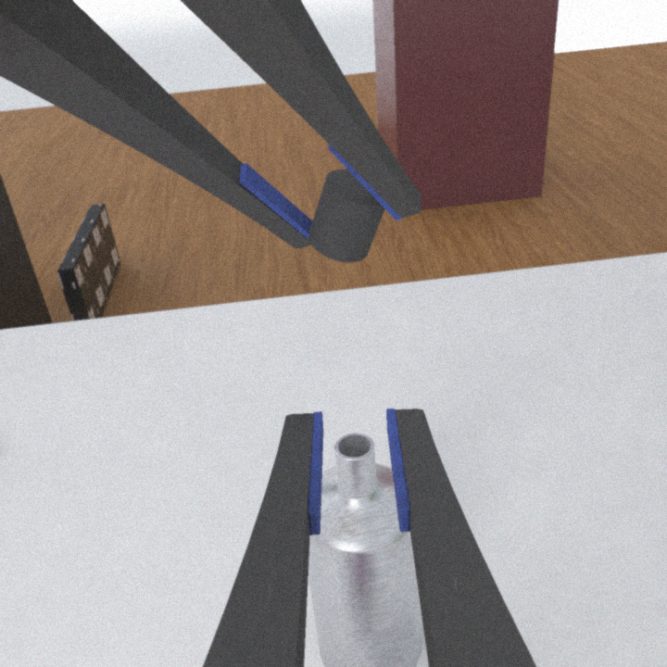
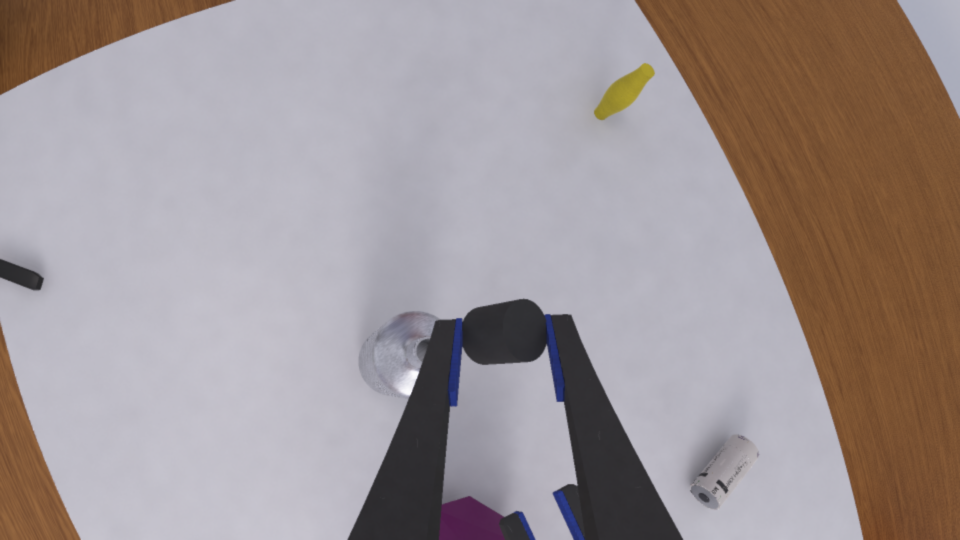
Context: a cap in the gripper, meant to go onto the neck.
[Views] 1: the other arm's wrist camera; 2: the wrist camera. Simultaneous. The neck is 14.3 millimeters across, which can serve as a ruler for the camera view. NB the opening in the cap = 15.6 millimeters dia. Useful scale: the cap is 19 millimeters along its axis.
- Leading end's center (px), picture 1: (338, 244)
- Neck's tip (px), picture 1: (354, 445)
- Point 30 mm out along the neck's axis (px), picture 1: (348, 378)
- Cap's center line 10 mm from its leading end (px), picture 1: (348, 215)
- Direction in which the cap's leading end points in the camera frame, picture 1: [-0.27, 0.73, 0.63]
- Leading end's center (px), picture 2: (483, 335)
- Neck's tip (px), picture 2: (428, 351)
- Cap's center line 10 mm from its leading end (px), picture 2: (504, 333)
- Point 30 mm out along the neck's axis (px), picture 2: (444, 346)
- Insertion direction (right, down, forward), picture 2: [-0.31, 0.23, 0.92]
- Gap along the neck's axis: 79 mm
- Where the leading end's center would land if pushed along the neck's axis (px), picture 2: (429, 351)
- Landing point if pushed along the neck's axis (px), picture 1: (354, 446)

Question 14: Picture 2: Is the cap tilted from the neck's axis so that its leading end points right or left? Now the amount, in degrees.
21.8 deg left

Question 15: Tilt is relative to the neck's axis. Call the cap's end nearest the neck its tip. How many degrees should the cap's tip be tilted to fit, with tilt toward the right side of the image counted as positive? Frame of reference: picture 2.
21.8°

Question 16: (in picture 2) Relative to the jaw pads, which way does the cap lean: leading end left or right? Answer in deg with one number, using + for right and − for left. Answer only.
-42.4
